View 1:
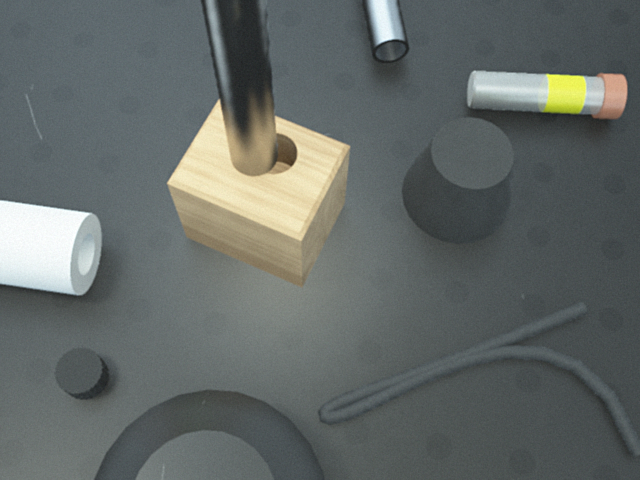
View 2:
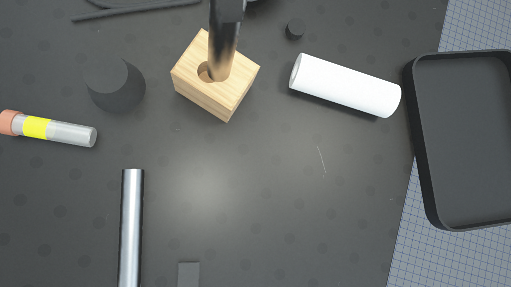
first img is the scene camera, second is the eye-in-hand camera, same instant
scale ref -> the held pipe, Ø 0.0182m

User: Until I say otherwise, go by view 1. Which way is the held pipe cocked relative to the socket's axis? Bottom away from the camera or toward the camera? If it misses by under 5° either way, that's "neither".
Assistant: neither

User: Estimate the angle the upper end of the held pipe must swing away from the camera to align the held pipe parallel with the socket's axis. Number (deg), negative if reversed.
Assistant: 0

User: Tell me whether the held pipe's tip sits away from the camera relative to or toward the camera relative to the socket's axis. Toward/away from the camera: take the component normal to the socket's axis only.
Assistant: Toward

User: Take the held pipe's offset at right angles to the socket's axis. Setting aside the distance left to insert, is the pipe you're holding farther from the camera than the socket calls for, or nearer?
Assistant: Nearer
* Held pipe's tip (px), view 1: [254, 155]
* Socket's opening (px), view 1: [273, 153]
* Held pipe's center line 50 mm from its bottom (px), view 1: [243, 76]
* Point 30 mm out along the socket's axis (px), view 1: [270, 109]
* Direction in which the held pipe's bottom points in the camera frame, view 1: [-0.01, 0.40, 0.91]
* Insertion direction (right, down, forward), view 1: [-0.01, 0.40, 0.91]
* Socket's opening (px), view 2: [208, 71]
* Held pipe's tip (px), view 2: [218, 70]
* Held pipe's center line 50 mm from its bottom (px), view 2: [222, 43]
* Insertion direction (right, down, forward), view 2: [-0.16, 0.13, 0.98]
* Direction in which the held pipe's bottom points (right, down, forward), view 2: [-0.16, 0.13, 0.98]
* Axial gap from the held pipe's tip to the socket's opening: 1 mm
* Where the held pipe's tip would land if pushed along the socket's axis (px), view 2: [218, 71]
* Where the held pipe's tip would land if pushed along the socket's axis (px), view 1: [254, 156]

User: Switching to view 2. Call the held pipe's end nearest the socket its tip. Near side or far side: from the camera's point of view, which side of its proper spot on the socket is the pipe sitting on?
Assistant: Far side

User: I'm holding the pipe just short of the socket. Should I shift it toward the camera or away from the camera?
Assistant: I should shift it toward the camera.
